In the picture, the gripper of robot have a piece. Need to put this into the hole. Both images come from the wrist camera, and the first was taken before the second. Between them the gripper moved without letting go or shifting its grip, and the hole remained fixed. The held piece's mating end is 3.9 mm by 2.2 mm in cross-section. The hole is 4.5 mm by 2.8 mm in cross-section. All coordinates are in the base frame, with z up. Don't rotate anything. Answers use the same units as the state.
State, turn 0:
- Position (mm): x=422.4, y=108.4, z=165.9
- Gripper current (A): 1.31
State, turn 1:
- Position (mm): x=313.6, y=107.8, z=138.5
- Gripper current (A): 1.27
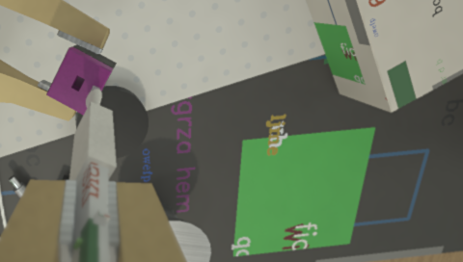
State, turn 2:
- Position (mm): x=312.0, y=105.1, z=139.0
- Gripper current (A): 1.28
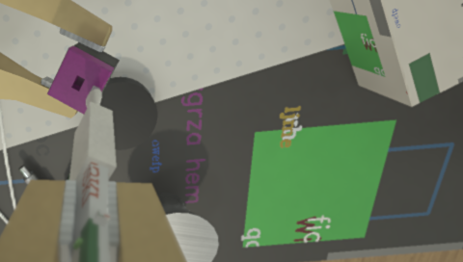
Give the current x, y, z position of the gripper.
x=312.0, y=105.1, z=139.0
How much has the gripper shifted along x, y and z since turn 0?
x=-110.4, y=-3.3, z=-26.9
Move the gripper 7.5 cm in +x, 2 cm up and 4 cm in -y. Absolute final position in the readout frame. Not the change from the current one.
x=387.0, y=65.1, z=159.0
